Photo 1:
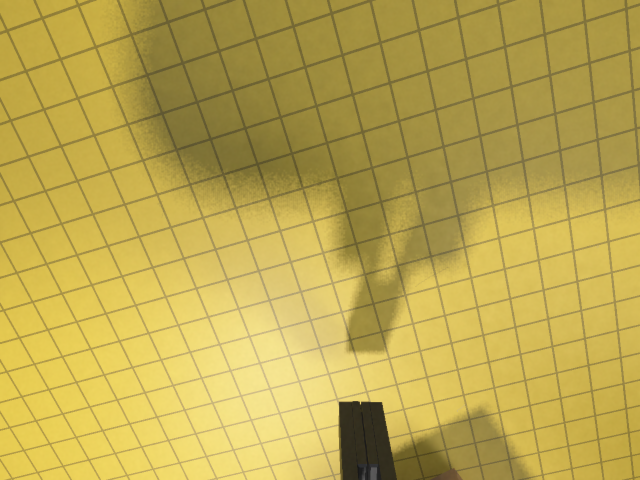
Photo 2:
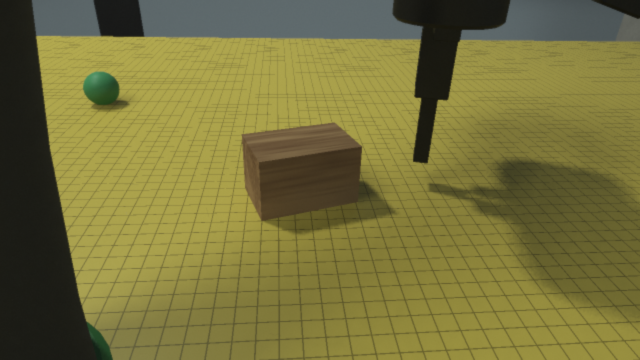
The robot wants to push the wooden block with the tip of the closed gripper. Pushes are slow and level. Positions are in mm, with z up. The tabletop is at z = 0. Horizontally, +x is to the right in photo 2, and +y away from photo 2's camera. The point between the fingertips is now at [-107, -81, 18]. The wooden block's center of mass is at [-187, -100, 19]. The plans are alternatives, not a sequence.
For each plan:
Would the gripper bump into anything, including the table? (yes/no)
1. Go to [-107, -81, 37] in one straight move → no
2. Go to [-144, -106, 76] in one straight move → no
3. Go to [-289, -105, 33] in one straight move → yes
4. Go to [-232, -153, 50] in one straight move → yes
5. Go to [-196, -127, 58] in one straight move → yes
